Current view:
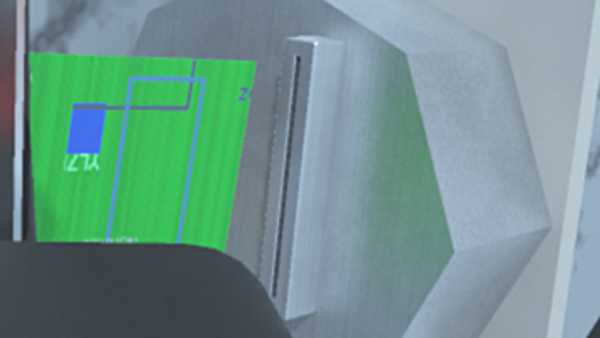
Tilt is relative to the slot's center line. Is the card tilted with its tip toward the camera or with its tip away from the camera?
It's tilted 7° with its tip toward the camera.

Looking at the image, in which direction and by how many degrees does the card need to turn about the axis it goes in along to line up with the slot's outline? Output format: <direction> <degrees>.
counterclockwise 3

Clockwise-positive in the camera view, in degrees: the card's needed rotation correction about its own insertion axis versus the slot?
-3°

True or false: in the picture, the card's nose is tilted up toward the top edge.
False

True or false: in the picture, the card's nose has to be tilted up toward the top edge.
True
